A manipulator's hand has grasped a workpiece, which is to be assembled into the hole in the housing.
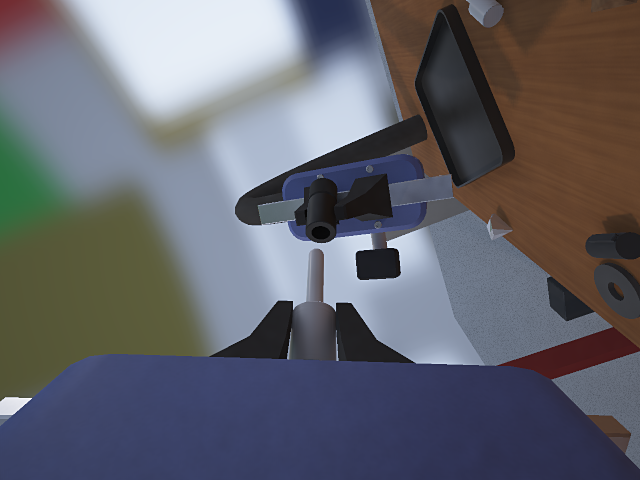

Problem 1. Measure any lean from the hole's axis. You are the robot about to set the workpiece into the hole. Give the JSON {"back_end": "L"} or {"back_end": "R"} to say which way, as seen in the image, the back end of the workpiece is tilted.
{"back_end": "R"}
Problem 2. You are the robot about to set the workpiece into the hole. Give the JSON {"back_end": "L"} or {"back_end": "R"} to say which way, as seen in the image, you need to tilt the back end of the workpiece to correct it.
{"back_end": "L"}
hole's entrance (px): (320, 232)
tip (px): (316, 250)
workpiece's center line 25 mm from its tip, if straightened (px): (313, 295)
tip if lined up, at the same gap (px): (319, 250)
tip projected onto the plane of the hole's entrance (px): (317, 232)
